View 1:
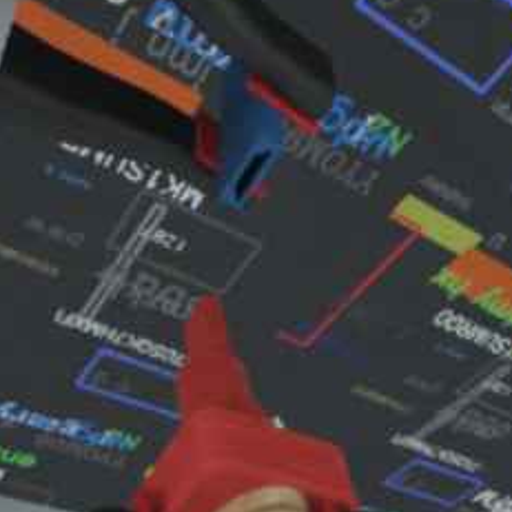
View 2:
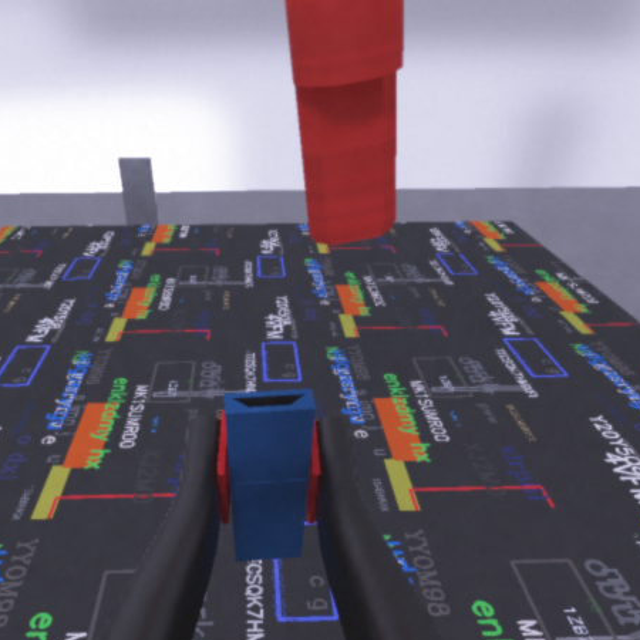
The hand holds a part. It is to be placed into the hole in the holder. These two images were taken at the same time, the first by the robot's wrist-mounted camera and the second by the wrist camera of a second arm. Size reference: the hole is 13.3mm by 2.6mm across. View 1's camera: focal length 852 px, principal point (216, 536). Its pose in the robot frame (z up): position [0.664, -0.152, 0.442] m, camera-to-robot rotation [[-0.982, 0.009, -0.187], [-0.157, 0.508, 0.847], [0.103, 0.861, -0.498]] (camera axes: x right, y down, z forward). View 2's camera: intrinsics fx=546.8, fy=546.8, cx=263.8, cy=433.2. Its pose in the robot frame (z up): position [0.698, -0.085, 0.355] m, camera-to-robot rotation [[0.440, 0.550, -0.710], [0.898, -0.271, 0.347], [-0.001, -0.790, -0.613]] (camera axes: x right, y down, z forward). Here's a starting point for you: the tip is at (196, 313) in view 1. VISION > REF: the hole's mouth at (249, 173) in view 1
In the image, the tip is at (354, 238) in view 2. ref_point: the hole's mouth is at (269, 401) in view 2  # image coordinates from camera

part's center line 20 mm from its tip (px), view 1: (211, 386)
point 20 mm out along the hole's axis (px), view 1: (248, 237)
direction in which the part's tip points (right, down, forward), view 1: [-0.14, -0.77, 0.62]
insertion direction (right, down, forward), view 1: [0.03, -0.82, 0.58]
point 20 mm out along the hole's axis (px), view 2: (270, 305)
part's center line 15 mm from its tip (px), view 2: (348, 109)
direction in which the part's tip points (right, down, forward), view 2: [0.15, 0.74, 0.65]
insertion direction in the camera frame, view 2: [0.00, 0.68, 0.73]
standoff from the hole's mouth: 32.5 mm
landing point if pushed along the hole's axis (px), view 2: (331, 414)
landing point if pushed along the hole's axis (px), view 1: (203, 205)
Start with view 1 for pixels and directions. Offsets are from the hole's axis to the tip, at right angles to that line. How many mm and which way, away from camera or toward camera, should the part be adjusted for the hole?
7.2 mm toward the camera.
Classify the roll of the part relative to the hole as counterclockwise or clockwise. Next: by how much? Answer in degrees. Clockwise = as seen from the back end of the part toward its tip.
0.6° counterclockwise
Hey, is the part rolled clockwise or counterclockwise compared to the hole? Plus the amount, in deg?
0.6° counterclockwise
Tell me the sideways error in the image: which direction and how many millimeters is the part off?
Left, 8.9 mm
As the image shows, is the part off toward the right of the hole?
No
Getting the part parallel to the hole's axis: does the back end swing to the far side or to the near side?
far side
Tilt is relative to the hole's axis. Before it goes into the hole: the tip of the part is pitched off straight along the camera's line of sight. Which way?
Away from the lens
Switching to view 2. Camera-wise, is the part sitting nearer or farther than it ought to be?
nearer
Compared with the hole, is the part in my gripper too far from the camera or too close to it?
It's too close to the camera.
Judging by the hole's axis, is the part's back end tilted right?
no
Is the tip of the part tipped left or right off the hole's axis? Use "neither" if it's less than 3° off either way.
right
